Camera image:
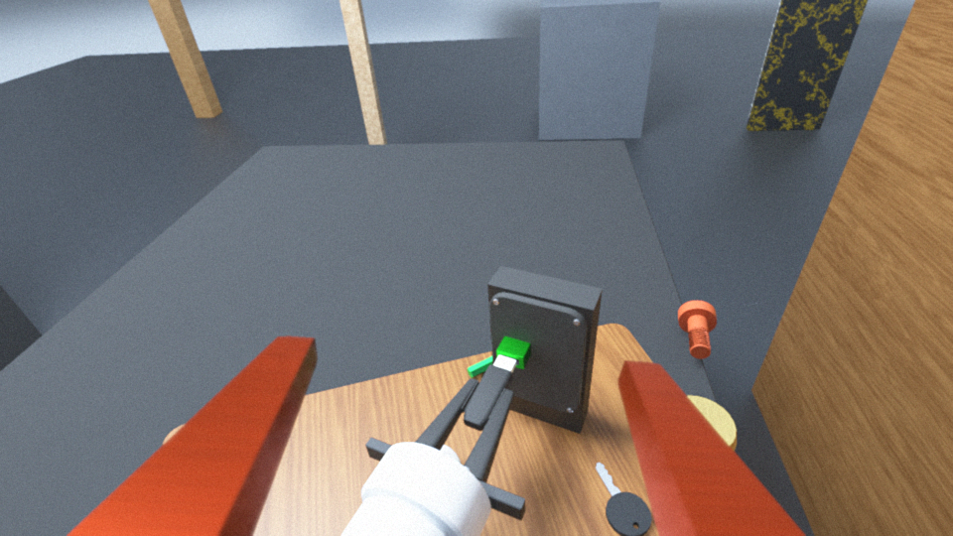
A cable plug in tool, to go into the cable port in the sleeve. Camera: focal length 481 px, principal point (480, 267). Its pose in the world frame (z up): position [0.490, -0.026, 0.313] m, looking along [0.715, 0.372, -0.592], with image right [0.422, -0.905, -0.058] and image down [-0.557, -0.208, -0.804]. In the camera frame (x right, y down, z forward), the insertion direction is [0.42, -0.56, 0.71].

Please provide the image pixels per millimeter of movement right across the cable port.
1.6
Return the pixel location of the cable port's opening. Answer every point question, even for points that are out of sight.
(510, 359)
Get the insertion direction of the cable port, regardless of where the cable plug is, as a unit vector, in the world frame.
[1.00, 0.00, 0.00]
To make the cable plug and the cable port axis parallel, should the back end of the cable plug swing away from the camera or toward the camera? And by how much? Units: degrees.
toward, 5°
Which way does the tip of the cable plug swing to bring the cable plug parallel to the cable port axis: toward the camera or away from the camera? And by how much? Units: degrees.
away, 5°
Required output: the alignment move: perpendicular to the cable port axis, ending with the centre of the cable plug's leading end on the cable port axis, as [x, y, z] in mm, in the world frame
[0.0, -1.3, 0.0]
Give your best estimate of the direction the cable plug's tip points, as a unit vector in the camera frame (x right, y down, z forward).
[0.44, -0.62, 0.65]
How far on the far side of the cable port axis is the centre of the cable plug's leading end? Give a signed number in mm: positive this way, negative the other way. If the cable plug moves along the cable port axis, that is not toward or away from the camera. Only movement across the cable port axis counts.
0.5
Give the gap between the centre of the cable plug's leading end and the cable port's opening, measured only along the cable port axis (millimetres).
0.5 mm
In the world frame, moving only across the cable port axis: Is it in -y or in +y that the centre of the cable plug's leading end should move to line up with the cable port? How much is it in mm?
-y, 1.3 mm
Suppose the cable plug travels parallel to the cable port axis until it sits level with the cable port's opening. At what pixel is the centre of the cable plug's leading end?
(508, 359)
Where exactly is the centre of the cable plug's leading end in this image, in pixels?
(507, 359)
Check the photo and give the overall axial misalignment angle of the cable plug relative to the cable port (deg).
5°
